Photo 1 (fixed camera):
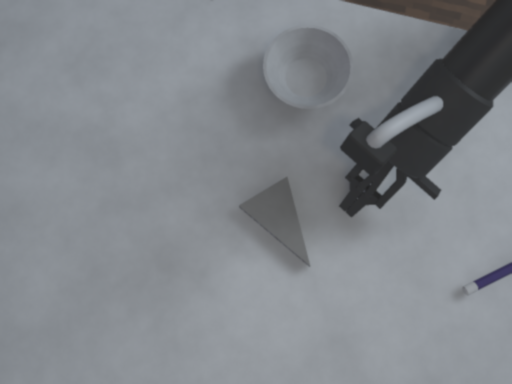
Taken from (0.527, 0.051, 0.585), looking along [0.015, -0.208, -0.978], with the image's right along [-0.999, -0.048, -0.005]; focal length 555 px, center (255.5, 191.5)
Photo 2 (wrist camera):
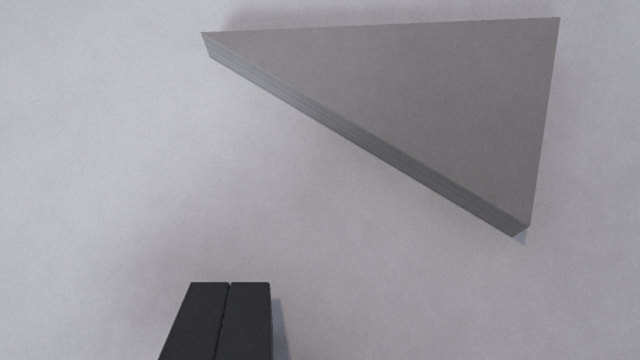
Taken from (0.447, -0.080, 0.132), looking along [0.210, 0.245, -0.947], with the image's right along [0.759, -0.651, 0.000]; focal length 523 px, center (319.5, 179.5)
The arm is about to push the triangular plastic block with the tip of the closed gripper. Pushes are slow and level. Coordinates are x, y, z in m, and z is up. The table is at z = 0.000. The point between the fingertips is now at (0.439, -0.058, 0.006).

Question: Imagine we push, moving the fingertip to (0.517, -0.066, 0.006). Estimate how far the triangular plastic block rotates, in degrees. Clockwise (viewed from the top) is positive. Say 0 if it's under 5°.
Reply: -34
